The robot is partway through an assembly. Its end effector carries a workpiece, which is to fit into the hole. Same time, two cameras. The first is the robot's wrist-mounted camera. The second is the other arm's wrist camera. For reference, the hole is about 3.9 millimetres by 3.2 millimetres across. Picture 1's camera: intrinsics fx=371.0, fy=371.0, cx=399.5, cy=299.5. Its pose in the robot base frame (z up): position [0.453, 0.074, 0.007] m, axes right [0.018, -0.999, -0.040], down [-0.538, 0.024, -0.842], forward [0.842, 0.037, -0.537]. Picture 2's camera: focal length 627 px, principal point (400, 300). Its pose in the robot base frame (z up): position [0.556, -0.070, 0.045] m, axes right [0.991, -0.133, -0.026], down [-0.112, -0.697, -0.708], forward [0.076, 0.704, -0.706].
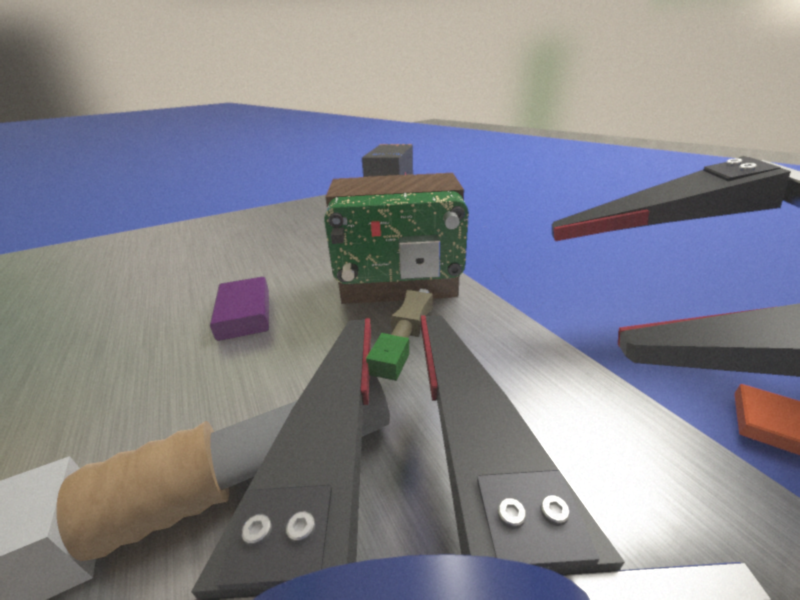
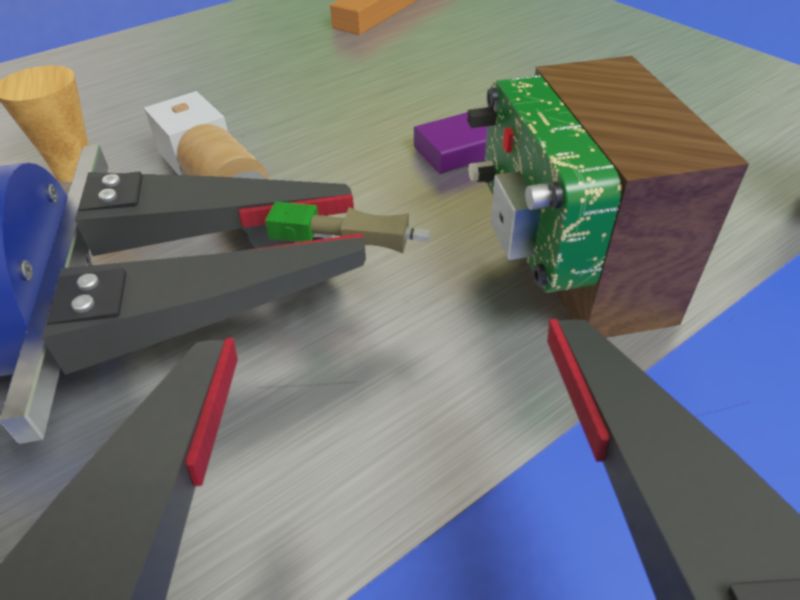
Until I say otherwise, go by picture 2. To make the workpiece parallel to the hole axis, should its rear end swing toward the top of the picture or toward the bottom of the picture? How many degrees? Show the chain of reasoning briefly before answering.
Leading end at (428, 235)
30 mm back along its center line: (328, 225)
If it were straight, that would be at (325, 250)
The difference has a component of 24.8 px toward the top of the picture
At about 3.47 px/mm, that's 24.8 / 3.47 = 7.1 mm
Its rear end leans asin(7.1 / 30) = 14° that way, so its leading end points toward the bottom of the picture
Answer: Down, 14°
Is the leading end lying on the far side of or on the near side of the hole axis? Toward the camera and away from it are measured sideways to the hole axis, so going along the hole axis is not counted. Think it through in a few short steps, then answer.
Picture 2: leading end at (428, 235), hole at (501, 217)
Picture 1: leading end at (424, 291), hole at (420, 260)
Let g be the gap along the axis, d the offset away from picture 2's camera, and s the offset downward in picture 2
s ≈ 2.2 mm
In picture 2 it looks 21.1 mm out along the axis: 0.96 g + 0.29 d = 21.1
In picture 1 it looks -0.8 mm across the axis (right is positive): -0.87 d + 0.5 s = -0.8
Solving: g = 21.3 mm, d = 2.2 mm
Answer: Far side
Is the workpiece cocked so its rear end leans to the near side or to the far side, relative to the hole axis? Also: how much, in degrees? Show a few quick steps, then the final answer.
If it were straight, the workpiece would be seen about 80° from end-on
It's seen about 96° from end-on
Its rear end leans 96 - 80 = 16° to the far side, so its leading end points to the near side
Answer: Far side, 16°
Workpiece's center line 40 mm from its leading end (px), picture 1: (389, 354)
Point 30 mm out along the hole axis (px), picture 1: (427, 296)
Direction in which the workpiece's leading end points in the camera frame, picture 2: [0.98, 0.11, -0.14]
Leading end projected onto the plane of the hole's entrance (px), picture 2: (500, 225)
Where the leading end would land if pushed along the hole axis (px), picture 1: (419, 266)
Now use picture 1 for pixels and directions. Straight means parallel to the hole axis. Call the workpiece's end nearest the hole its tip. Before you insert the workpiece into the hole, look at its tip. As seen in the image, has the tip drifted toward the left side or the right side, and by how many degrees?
The right side, 21 degrees
